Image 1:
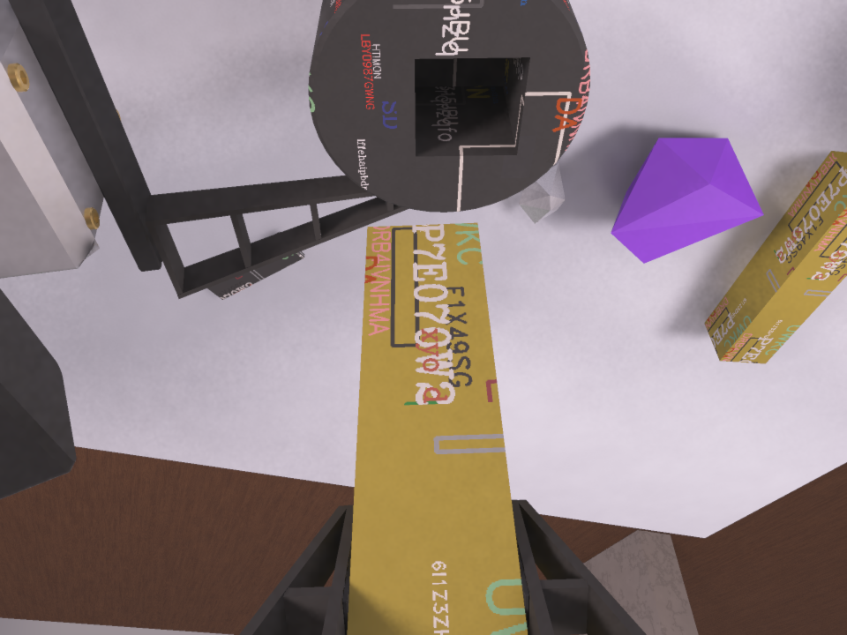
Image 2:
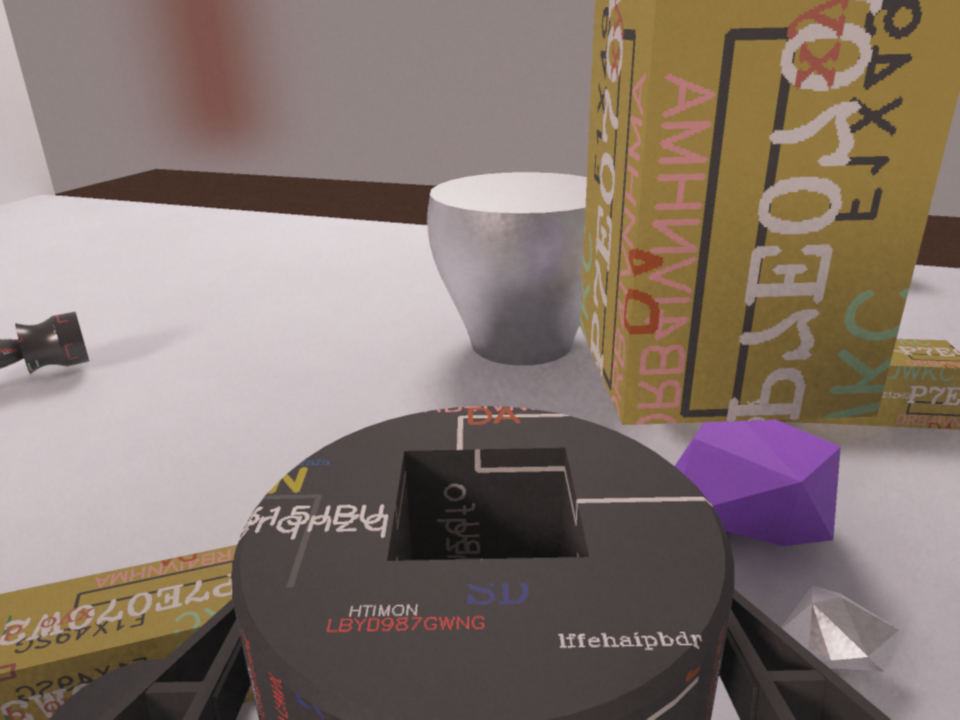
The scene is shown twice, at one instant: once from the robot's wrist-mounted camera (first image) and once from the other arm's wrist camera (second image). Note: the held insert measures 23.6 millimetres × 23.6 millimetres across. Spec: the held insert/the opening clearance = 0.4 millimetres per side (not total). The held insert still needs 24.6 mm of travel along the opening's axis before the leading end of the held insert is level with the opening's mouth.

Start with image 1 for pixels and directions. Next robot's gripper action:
Shift the held insert 13 mm right and 23 mm toward the camera. Then guide it straight in.
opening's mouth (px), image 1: (469, 110)
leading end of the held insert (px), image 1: (423, 264)
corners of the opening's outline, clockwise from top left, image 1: (414, 58), (530, 57), (517, 155), (415, 156)
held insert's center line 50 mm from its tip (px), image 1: (431, 464)
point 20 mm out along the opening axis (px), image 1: (476, 164)
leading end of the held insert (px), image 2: (708, 365)
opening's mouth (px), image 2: (486, 497)
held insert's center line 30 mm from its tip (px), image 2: (748, 60)
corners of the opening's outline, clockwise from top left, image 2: (404, 450), (565, 447), (589, 557), (386, 561)
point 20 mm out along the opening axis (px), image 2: (484, 364)
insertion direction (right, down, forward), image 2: [0.02, 0.90, 0.43]
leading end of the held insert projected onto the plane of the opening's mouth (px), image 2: (683, 547)
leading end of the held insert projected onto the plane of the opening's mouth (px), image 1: (421, 195)
